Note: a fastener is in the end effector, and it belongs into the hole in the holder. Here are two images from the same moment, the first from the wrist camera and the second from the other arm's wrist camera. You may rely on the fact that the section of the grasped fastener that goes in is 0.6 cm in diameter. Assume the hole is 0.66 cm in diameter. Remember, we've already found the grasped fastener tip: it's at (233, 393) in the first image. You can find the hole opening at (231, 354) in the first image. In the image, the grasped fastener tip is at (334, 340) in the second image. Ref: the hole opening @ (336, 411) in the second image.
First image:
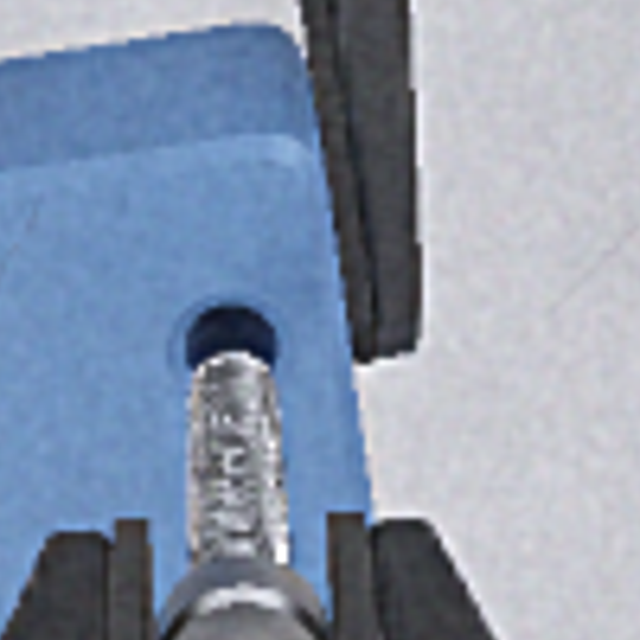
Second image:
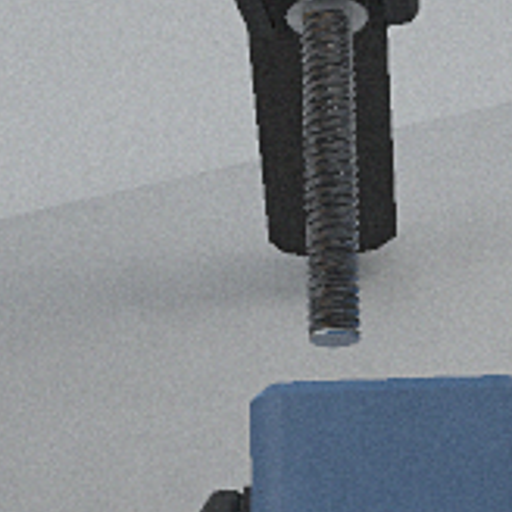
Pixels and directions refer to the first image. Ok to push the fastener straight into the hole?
Yes. It's lined up and straight, so guide it straight in.
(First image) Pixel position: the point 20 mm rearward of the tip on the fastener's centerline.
(237, 506)
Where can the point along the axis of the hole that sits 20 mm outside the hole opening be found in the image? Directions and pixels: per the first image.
(235, 458)
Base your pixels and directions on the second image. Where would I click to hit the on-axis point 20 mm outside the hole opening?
(332, 236)
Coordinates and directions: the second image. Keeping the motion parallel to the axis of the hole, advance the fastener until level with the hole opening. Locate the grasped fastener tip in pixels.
(336, 411)
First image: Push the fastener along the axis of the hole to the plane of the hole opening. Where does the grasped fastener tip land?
(231, 354)
